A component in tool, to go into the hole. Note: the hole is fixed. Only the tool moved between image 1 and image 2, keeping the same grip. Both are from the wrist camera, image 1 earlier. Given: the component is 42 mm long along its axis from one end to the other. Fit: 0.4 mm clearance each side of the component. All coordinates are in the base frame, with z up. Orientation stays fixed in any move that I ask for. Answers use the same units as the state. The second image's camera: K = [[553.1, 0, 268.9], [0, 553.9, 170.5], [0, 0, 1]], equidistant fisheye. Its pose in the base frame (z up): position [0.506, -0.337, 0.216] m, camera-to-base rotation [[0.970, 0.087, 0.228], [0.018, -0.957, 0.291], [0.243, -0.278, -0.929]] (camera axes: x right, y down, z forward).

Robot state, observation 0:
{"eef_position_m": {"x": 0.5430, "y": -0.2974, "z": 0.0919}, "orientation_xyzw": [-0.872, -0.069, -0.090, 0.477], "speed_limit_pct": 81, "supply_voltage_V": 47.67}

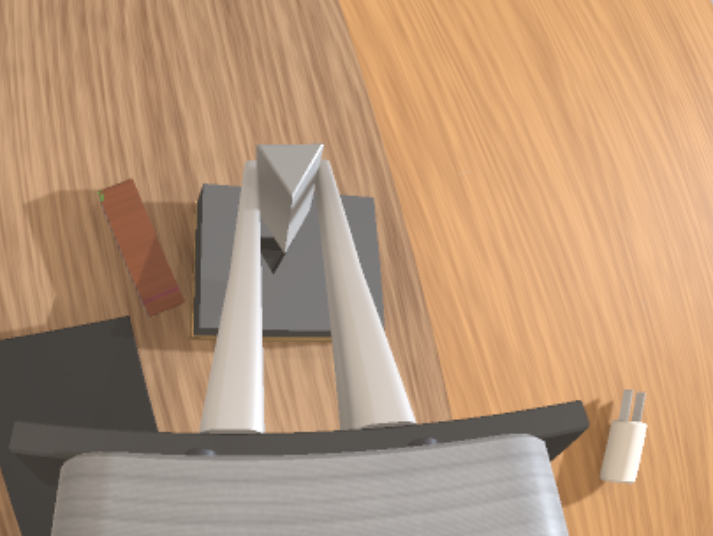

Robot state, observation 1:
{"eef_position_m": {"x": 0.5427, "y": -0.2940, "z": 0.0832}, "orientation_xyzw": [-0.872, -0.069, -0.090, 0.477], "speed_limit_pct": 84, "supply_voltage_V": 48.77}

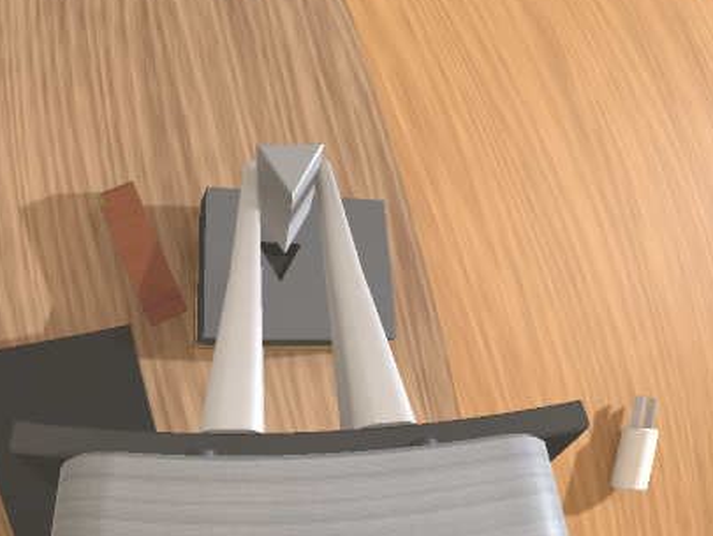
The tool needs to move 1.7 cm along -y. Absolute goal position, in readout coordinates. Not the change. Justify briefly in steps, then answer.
Now at {"x": 0.5427, "y": -0.2940, "z": 0.0832}
Move by {"x": 0.0000, "y": -0.0170, "z": 0.0000}
x: 0.5427 + 0.0000 = 0.5427
y: -0.2940 - 0.0170 = -0.3110
z: 0.0832 + 0.0000 = 0.0832
Answer: {"x": 0.5427, "y": -0.3110, "z": 0.0832}
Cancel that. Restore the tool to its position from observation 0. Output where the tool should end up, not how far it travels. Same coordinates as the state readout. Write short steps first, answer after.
Now at {"x": 0.5427, "y": -0.2940, "z": 0.0832}
Move by {"x": 0.0003, "y": -0.0034, "z": 0.0087}
x: 0.5427 + 0.0003 = 0.5430
y: -0.2940 - 0.0034 = -0.2974
z: 0.0832 + 0.0087 = 0.0919
Answer: {"x": 0.5430, "y": -0.2974, "z": 0.0919}
